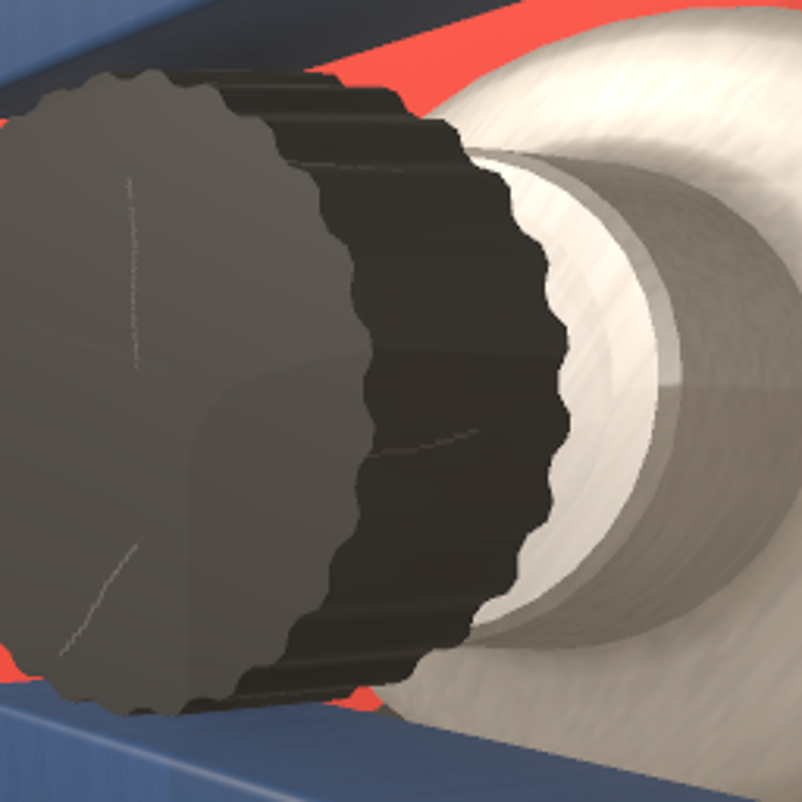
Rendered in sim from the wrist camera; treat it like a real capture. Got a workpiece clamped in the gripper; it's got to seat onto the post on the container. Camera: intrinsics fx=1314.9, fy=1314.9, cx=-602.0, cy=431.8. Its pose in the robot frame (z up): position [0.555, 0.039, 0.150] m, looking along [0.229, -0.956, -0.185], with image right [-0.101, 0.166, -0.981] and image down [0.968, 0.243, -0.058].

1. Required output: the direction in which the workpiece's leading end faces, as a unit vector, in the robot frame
[-0.09, -0.03, -1.00]

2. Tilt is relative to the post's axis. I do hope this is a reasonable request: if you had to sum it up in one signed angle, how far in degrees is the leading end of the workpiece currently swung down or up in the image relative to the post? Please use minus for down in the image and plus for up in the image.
+5.5°

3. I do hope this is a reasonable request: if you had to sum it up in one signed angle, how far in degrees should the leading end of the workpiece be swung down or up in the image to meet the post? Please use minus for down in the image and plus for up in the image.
-5.5°

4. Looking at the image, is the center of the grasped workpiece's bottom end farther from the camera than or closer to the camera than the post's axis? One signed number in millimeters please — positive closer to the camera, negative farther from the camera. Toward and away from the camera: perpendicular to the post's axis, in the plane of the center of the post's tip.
0.9

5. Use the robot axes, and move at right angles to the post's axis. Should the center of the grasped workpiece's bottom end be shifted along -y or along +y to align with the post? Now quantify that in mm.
-y, 1.0 mm

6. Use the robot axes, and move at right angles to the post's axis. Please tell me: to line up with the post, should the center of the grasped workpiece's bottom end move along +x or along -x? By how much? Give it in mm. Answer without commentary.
-x, 0.2 mm

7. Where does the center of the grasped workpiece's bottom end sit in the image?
(243, 390)

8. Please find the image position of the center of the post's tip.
(392, 396)

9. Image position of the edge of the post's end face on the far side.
(208, 382)

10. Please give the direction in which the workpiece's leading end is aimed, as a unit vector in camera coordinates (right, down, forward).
[0.98, -0.04, 0.20]

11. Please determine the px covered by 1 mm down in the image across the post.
15.5

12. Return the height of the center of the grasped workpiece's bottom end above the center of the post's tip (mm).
12.1 mm

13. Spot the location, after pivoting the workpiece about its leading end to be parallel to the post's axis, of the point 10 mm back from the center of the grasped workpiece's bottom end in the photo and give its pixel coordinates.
(102, 379)

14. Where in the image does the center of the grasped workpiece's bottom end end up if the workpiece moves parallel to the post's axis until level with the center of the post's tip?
(404, 402)
